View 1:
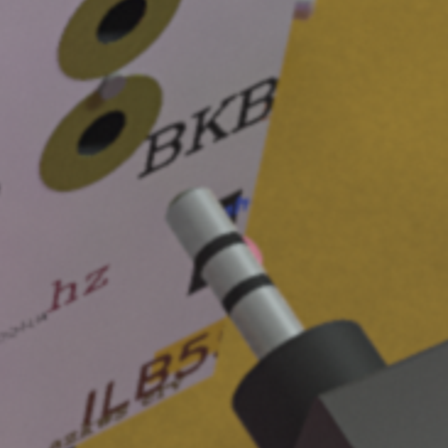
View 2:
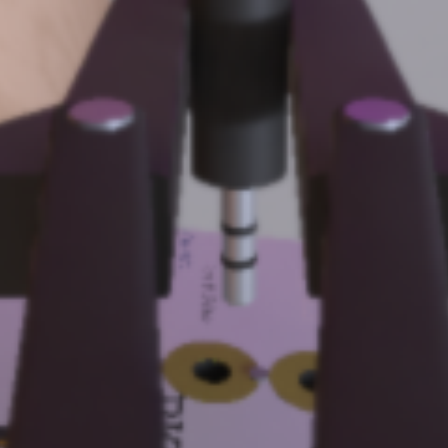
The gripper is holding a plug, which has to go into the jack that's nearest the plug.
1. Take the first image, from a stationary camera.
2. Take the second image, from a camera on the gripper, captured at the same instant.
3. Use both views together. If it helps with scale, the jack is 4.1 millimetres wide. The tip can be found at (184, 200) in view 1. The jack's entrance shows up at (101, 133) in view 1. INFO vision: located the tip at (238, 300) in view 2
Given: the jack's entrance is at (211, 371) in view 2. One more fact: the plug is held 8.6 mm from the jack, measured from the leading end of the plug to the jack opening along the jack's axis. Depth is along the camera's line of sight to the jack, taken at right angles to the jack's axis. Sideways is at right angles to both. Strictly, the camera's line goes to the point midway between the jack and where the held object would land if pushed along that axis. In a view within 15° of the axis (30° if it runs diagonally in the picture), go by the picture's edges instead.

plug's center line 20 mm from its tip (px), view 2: (238, 111)
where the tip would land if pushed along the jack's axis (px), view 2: (229, 373)
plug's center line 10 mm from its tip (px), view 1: (264, 319)

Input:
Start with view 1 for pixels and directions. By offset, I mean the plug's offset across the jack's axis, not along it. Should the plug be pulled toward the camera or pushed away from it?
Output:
pushed

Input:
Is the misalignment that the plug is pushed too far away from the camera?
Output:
No
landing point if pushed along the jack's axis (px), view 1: (105, 114)
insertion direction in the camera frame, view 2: [-0.11, 0.95, 0.29]
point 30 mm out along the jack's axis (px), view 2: (244, 105)

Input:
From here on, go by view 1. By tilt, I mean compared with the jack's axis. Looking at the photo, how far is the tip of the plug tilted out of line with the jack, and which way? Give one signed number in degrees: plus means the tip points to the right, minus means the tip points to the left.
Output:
8°

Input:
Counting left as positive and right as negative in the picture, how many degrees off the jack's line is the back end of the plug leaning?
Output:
8°
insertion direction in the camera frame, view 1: [-0.56, -0.65, 0.52]
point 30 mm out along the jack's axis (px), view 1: (386, 445)
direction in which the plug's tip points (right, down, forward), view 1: [-0.46, -0.75, 0.47]

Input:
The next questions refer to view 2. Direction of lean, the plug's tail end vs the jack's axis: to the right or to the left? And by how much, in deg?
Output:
7° left
